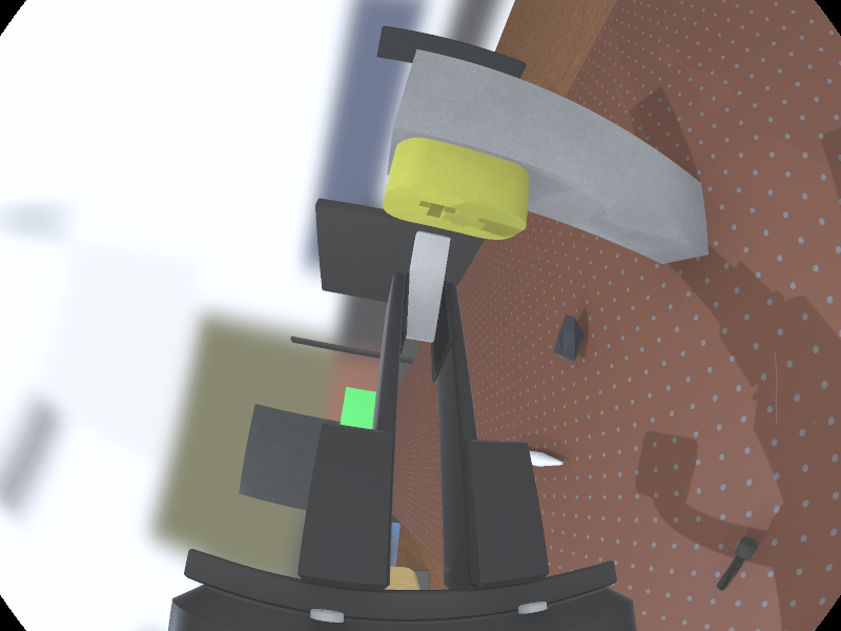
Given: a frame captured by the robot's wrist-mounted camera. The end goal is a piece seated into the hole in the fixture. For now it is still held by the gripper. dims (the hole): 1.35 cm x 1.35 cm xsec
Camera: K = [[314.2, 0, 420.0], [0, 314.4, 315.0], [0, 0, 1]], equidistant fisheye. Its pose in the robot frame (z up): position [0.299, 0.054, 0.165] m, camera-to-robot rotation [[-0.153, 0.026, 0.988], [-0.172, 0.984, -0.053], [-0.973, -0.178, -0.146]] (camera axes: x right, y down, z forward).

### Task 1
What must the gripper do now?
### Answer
It's lined up and straight, so slide it straight in.
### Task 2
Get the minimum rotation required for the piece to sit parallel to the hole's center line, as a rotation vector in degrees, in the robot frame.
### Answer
[0, 0, 0]
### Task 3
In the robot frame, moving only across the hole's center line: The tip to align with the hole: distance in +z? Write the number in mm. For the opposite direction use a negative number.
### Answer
-0.3
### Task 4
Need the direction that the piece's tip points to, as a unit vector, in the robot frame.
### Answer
[0.00, -1.00, 0.01]
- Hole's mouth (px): (436, 211)
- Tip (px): (431, 237)
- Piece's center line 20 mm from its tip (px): (422, 291)
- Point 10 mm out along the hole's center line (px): (432, 236)
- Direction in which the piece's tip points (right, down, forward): [0.16, -0.99, 0.05]
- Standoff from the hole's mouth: 10.8 mm
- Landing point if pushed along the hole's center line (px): (435, 211)
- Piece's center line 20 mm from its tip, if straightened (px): (421, 290)
